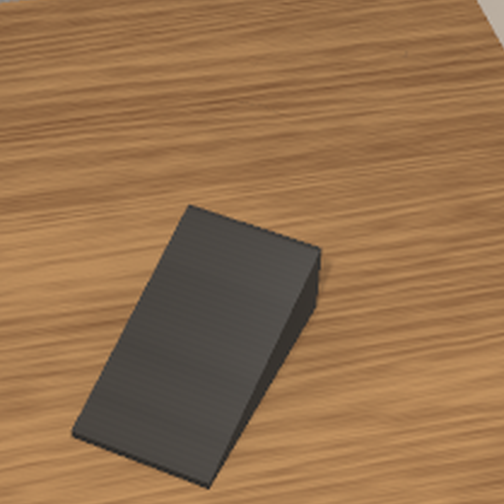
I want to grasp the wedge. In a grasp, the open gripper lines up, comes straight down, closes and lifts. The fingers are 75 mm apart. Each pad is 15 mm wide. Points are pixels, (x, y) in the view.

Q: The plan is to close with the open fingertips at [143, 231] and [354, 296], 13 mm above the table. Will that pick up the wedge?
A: Yes.
